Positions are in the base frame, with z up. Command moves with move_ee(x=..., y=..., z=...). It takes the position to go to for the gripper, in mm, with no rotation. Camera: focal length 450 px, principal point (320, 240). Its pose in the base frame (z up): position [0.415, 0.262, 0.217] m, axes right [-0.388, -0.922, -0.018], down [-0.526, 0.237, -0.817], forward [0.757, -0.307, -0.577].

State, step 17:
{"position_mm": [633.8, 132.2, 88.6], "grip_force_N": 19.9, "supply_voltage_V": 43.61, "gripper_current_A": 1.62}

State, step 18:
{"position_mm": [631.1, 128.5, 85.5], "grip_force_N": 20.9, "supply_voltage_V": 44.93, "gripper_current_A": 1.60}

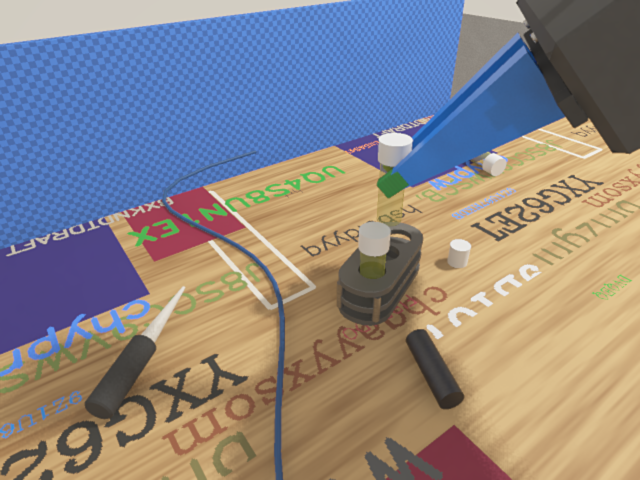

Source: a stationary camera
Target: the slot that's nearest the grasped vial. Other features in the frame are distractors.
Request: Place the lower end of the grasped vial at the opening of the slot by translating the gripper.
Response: move_ee(x=630.9, y=128.7, z=59.5)
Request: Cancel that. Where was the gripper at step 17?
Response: [633.8, 132.2, 88.6]
